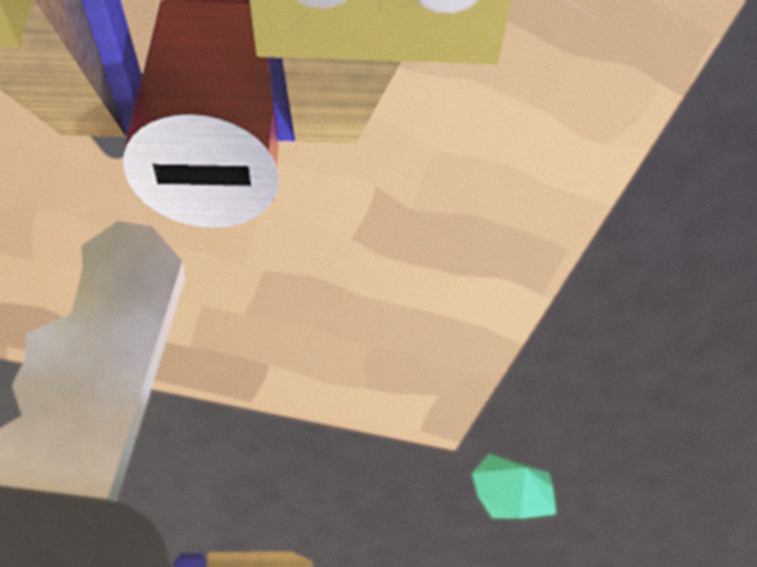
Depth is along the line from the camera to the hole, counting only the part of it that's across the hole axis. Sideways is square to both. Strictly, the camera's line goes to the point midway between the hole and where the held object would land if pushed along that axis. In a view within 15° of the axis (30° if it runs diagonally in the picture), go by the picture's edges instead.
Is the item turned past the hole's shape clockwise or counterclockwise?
clockwise

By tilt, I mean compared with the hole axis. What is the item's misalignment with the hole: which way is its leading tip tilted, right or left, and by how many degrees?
Right, 6.3 degrees

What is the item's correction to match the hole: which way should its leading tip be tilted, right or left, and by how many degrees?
Left, 6.3 degrees

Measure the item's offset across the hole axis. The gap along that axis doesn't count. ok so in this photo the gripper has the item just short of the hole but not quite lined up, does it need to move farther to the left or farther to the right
farther to the right

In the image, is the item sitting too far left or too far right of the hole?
Left

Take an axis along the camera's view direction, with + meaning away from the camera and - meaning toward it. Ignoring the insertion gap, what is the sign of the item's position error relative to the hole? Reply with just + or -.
-
